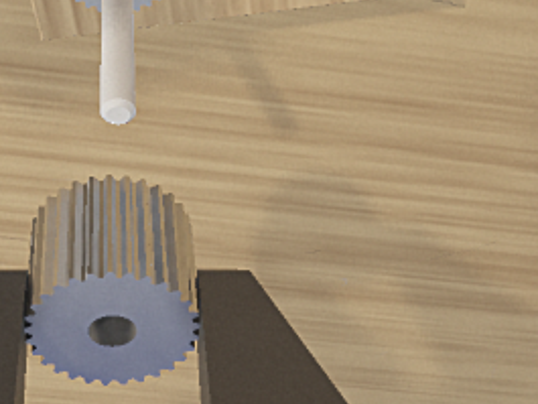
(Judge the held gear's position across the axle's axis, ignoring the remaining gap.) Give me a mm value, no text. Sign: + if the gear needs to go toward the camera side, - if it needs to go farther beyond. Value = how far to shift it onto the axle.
7.0
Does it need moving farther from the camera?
No.
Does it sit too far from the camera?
Yes.
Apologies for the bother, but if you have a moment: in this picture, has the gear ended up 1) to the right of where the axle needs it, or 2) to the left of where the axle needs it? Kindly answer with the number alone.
2
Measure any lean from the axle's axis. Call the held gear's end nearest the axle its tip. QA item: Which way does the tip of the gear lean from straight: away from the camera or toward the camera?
The tip leans 2.2° away from the camera.
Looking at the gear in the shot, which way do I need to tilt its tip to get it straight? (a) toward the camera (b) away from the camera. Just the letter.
a
